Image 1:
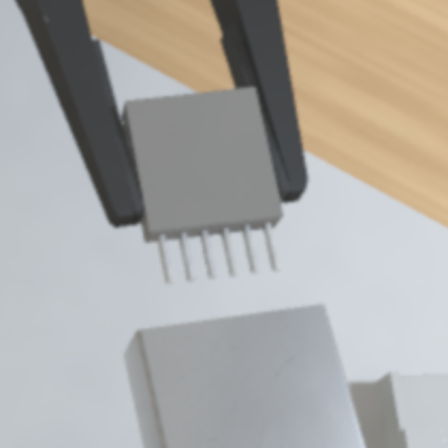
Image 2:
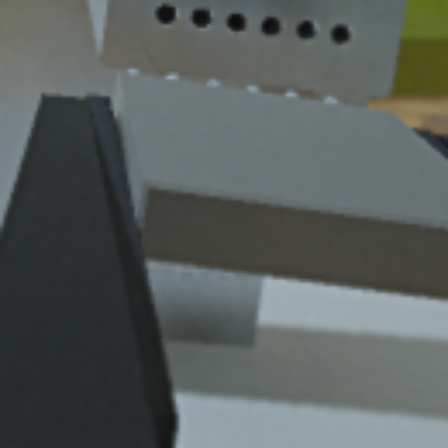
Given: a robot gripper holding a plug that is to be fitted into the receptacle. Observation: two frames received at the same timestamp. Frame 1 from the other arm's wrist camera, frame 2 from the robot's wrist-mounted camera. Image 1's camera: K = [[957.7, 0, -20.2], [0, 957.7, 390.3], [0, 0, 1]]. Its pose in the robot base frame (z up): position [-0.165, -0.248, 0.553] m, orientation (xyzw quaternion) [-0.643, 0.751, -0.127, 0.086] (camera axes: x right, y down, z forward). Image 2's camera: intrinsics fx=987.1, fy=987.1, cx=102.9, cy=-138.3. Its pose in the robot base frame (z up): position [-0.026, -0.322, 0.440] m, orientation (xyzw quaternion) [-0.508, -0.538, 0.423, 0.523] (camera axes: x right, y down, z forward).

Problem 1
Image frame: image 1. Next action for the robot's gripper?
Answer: Swing the plug's rear end 3° left and 3° away from the camera, pivoting on its tip. Shift the plug 2.2 mm left and 4.6 mm towards the camera. Then push it straight in.
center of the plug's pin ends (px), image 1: [223, 276]
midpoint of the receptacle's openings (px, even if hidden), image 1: [221, 330]
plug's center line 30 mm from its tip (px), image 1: [189, 110]
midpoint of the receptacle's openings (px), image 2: [254, 25]
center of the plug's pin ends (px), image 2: [232, 90]
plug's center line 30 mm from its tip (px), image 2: [324, 233]
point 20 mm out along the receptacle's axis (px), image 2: [310, 94]
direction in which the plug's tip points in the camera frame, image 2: [-0.04, -0.04, 1.00]
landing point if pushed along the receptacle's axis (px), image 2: [212, 55]
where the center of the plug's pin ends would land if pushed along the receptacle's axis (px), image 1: [238, 335]
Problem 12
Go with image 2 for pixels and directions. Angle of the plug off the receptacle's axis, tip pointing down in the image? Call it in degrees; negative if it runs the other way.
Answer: 4
